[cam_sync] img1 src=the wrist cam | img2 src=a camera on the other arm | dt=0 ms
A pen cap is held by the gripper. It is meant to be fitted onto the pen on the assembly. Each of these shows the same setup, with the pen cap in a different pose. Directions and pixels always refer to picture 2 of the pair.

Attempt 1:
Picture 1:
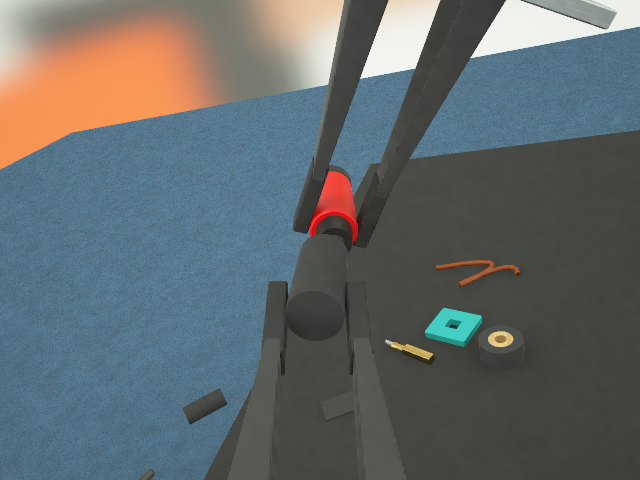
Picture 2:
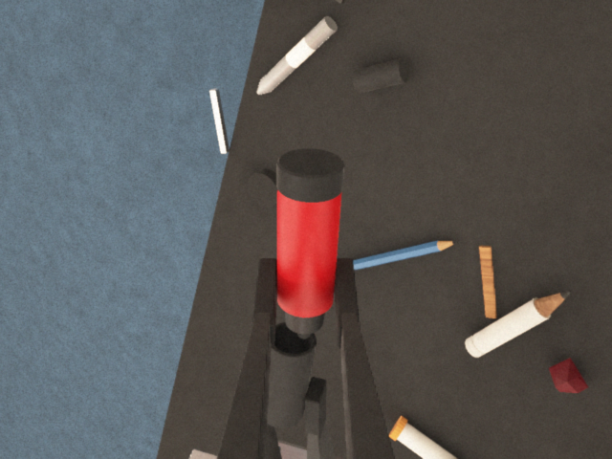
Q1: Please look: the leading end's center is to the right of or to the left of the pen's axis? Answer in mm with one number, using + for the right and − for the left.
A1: -4.1

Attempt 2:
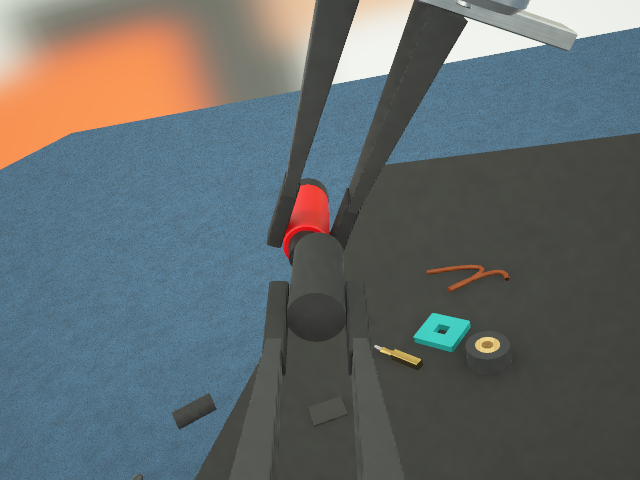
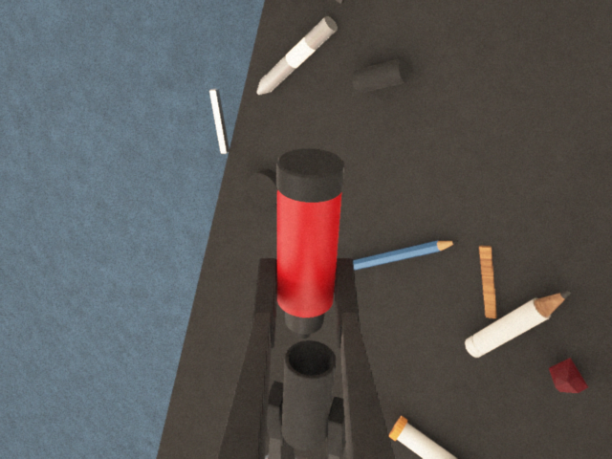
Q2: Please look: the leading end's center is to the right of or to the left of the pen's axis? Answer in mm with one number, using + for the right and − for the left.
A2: 2.7

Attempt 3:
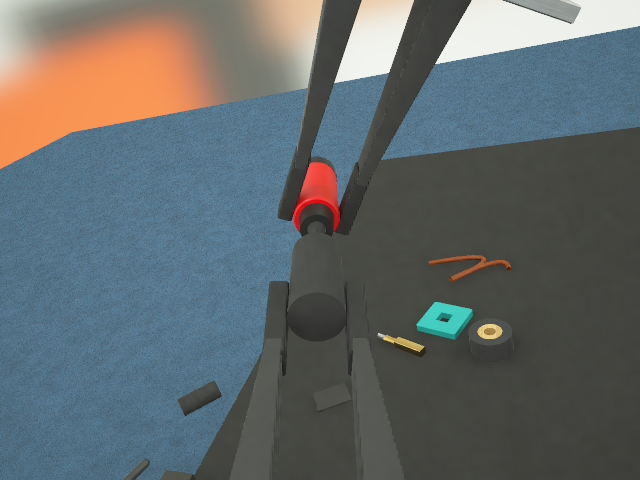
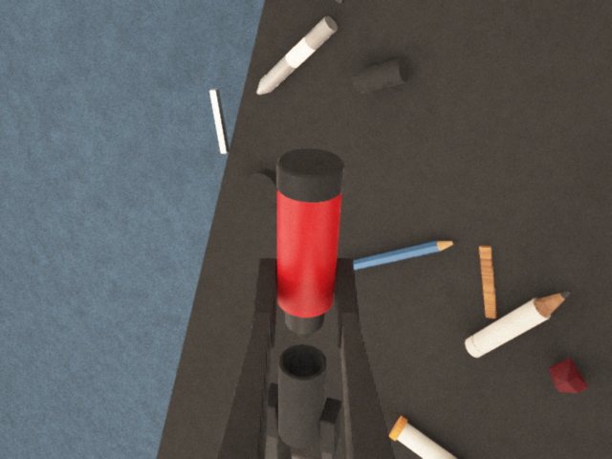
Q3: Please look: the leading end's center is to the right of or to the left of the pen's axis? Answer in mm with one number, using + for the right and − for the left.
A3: 0.0

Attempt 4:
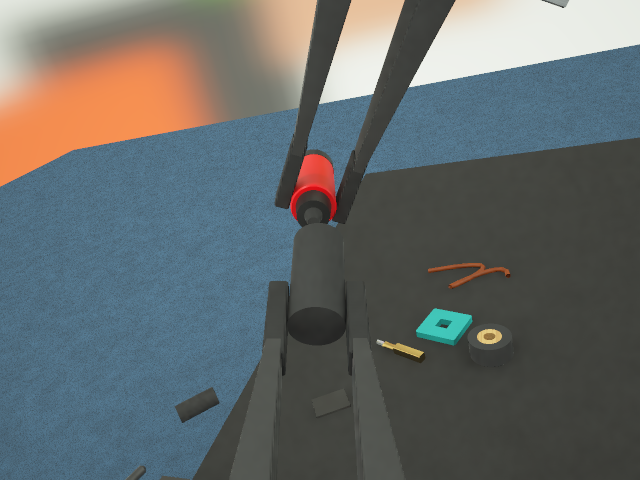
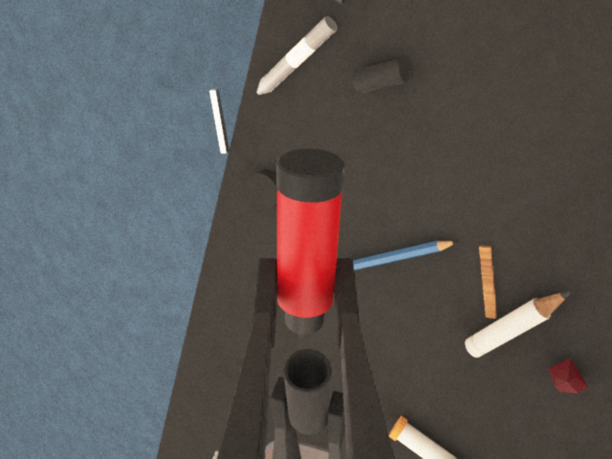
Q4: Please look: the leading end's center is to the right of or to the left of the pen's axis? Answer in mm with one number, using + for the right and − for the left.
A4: 1.9
